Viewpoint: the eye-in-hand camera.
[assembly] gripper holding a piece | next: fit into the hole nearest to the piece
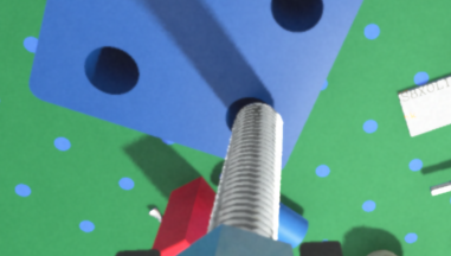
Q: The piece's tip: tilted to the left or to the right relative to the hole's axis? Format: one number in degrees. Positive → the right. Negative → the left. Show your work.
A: Tip at [258, 123]
50 mm back along its center line: [246, 209]
If it were straight, that would be at [248, 215]
The difference has a component of 3.4 px to the left
At about 4.06 px/mm, that's 3.4 / 4.06 = 0.8 mm
Its tail end leans asin(0.8 / 50) = 1° that way, so its tip points to the right
Final answer: 1
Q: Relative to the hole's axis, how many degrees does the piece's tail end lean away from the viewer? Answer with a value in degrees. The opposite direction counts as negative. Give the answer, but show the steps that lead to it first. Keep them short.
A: If it were straight, the piece would be seen about 28° from end-on
It's seen about 26° from end-on
Its tail end leans 28 - 26 = 2° toward the viewer, so its tip points away from the viewer
Final answer: -2
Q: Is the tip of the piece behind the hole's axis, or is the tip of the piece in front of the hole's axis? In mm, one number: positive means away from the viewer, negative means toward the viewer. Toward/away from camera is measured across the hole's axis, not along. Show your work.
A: Tip at [258, 123], hole at [250, 118]
Gap along the axis ≈ 6.1 mm
Pushed straight in, it lands at [259, 115]
Its miss has a component of 4.7 px toward the viewer
Scale that way ≈ 2.54 px/mm
Offset = 4.7 / 2.54 = 1.9 mm
Final answer: -1.9
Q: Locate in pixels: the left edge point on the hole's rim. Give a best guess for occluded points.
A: [225, 116]
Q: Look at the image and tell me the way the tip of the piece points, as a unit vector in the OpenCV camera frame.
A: [-0.10, -0.41, 0.91]
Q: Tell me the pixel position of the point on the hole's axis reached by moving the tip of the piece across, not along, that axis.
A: [248, 127]
